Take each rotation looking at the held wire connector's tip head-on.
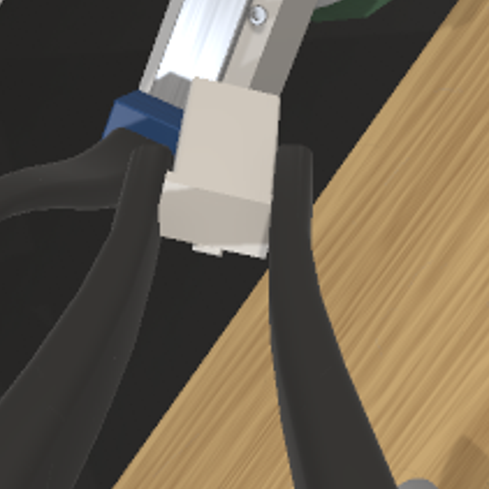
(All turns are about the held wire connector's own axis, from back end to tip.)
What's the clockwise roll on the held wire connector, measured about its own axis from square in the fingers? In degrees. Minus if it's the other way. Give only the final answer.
-15.4
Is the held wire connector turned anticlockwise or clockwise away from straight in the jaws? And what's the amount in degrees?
15.4° anticlockwise
